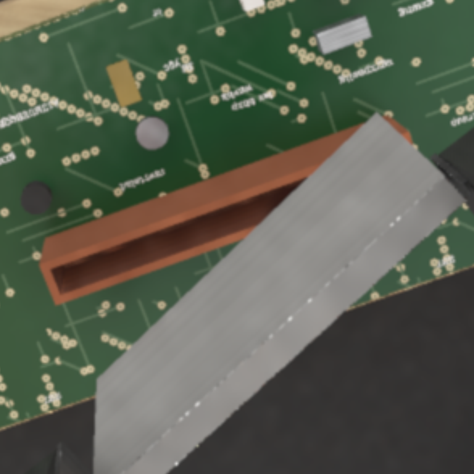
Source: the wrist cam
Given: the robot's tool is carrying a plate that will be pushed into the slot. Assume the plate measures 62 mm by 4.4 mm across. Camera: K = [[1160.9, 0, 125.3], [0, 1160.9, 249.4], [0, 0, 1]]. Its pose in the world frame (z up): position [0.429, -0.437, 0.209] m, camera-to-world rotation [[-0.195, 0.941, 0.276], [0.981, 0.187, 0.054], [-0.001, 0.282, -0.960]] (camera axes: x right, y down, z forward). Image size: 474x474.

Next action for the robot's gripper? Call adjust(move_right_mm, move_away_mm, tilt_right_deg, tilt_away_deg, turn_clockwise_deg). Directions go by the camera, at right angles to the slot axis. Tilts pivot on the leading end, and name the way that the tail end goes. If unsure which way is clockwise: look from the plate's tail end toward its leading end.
adjust(0.0, -3.5, 0, -2, 25)

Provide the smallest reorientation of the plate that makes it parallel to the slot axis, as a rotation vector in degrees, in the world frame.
[1, -2, 0]

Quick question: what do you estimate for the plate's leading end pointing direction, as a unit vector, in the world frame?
[-0.03, -0.02, -1.00]

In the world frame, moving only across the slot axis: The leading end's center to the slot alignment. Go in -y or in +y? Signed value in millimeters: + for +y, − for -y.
-1.7

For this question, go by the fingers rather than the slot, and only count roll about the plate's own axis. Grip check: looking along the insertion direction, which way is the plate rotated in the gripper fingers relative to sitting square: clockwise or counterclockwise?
Counterclockwise

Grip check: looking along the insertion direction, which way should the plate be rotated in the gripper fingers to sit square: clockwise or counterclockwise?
Clockwise

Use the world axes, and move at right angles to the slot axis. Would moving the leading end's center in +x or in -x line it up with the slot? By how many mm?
-x, 3.1 mm

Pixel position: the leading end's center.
(241, 259)

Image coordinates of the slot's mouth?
(228, 220)

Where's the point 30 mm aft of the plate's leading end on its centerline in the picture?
(264, 330)

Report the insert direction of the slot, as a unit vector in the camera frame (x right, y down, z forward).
[0.00, -0.28, 0.96]

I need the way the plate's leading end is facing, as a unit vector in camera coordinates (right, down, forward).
[-0.01, -0.31, 0.95]

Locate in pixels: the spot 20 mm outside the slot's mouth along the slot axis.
(239, 254)

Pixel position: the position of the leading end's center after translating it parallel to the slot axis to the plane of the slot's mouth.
(234, 239)

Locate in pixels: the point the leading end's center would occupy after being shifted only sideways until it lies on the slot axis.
(234, 239)
